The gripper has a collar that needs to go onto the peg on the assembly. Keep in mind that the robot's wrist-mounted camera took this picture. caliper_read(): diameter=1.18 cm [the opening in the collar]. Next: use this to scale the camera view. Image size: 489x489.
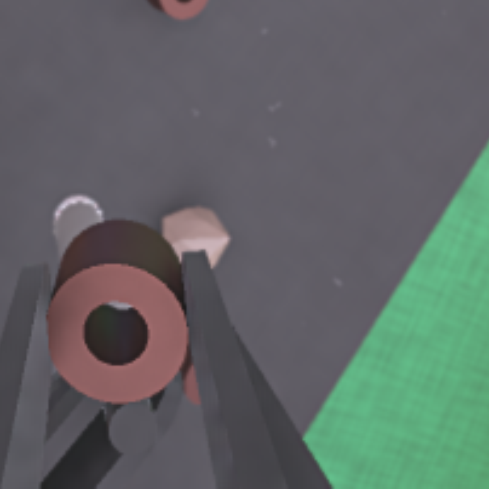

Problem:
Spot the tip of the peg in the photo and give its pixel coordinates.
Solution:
[133, 428]

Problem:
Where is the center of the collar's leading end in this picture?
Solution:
[121, 280]

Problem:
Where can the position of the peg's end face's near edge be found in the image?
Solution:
[125, 404]

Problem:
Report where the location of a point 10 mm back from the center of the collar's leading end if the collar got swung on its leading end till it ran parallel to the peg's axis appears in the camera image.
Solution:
[129, 302]

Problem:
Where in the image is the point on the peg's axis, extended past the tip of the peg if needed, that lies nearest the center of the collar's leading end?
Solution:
[135, 439]

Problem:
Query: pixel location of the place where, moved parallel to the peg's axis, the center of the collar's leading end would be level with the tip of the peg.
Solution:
[118, 273]

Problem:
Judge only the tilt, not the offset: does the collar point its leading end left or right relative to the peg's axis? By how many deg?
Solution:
14° right

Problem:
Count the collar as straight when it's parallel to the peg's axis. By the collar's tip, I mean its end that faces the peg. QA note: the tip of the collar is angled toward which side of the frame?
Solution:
Right

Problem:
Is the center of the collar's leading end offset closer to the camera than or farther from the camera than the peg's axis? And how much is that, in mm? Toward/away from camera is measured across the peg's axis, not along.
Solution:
29.8 mm closer

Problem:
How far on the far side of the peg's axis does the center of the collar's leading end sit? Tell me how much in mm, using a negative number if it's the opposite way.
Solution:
-29.8
